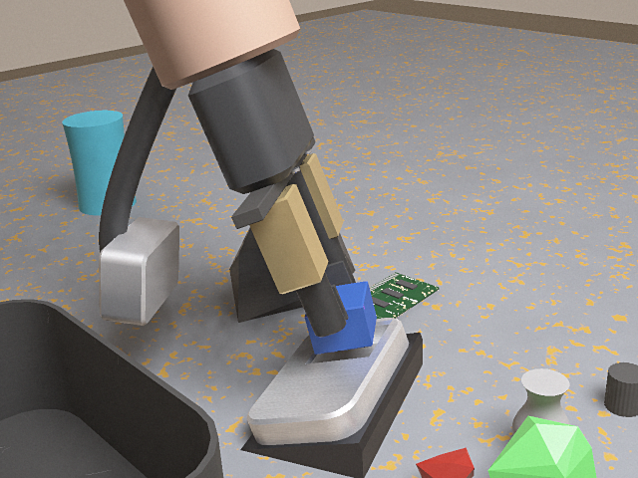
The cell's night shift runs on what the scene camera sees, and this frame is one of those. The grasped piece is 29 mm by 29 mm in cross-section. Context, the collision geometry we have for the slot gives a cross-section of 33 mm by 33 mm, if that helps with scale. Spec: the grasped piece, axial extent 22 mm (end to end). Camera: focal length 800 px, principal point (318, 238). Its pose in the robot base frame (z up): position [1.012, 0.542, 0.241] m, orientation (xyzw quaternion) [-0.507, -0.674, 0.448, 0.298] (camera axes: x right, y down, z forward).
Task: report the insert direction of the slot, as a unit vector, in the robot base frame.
[0.03, 0.32, -0.95]
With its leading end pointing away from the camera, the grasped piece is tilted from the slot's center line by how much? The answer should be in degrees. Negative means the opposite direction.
4
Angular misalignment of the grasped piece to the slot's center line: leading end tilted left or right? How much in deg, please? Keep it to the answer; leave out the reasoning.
Left, 6°
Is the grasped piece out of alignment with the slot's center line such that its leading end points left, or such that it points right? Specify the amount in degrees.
Left, 6°
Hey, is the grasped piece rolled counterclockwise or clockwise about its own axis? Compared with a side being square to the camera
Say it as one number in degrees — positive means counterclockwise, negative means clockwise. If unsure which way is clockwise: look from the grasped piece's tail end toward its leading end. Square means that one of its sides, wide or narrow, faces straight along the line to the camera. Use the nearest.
-13
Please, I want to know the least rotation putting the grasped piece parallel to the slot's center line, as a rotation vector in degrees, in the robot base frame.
[7, -1, 0]
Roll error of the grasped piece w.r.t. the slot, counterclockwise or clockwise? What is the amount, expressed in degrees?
Counterclockwise, 15°
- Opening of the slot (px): (349, 341)
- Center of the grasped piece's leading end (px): (346, 336)
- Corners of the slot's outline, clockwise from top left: (332, 329), (388, 321), (367, 355), (308, 362)
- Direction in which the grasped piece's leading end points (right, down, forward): [0.24, 0.91, 0.34]
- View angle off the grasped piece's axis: 63°
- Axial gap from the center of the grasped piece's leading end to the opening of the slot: 3 mm
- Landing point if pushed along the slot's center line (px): (348, 342)
